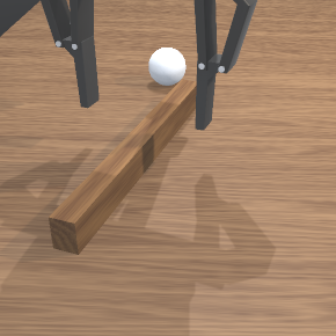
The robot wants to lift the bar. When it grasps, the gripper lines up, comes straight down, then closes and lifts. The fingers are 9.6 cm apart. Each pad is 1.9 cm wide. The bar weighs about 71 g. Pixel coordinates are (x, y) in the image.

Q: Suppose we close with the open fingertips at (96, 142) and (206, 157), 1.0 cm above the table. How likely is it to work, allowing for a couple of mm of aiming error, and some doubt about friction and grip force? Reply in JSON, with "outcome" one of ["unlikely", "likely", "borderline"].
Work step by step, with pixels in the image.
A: Way in: clear.
The fingers overlap it by 1.5 cm from their tips.
Width at the pads: 2.0 cm
Once gripped, the pads press on it head-on.
Weight: about 71 g
Center of mass: (141, 147), 0.2 cm horizontally from the middle of where it's gripped
The pads can hold that.
Answer: {"outcome": "likely"}
